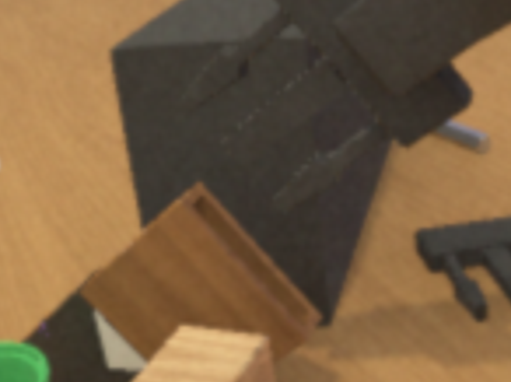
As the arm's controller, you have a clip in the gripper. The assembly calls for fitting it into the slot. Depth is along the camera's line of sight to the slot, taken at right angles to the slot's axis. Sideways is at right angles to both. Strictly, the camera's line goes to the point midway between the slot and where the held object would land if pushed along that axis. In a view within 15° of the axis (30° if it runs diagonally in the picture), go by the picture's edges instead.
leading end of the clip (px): (236, 151)
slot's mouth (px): (253, 261)
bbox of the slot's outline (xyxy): [191, 193, 311, 328]
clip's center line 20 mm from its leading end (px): (304, 96)
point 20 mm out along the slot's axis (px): (320, 211)
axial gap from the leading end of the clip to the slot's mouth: 14.2 mm
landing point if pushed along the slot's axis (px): (190, 190)
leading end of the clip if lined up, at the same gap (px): (300, 226)
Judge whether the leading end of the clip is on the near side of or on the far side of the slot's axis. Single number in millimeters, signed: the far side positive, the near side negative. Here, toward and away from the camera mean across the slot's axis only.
-1.8
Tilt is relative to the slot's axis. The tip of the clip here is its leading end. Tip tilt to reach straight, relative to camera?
4° toward the camera.
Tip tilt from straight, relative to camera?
4° away from the camera.
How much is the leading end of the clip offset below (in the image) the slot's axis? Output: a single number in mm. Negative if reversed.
-19.8
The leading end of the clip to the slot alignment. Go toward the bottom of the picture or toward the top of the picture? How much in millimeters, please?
down, 19.8 mm
